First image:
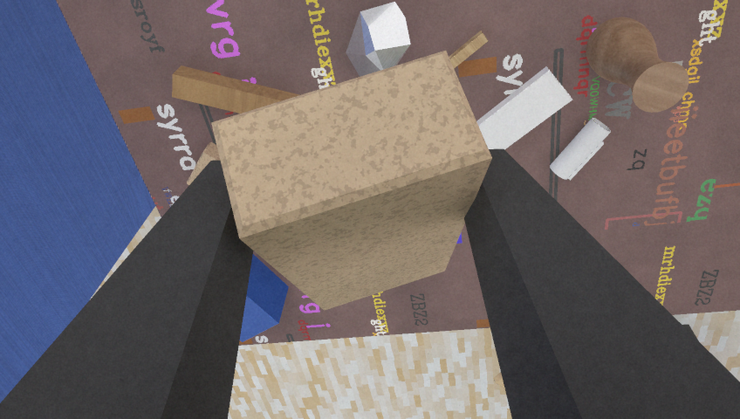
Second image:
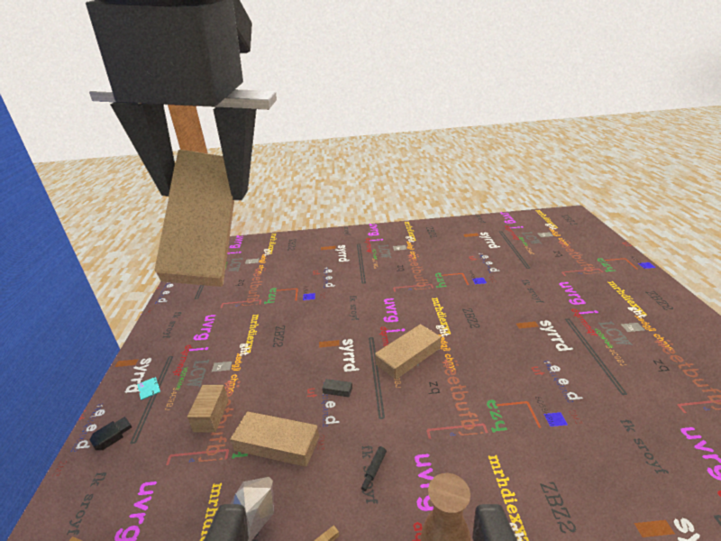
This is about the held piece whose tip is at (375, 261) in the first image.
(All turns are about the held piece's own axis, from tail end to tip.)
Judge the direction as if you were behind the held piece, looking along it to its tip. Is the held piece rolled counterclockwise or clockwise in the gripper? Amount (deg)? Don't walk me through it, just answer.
14.9° counterclockwise
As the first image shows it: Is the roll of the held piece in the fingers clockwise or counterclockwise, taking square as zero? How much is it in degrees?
14.9° counterclockwise
